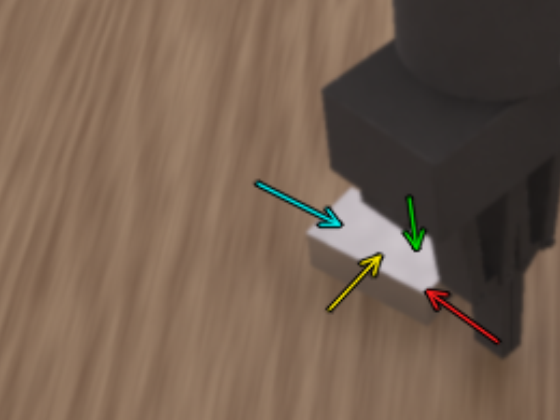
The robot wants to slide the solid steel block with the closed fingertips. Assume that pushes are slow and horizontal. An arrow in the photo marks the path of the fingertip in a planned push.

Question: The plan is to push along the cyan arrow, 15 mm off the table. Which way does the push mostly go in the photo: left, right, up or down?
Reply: right

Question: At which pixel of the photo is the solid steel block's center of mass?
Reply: (388, 255)

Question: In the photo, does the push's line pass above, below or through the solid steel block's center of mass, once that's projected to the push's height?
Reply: Through it

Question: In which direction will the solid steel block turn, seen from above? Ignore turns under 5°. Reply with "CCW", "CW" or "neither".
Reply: neither
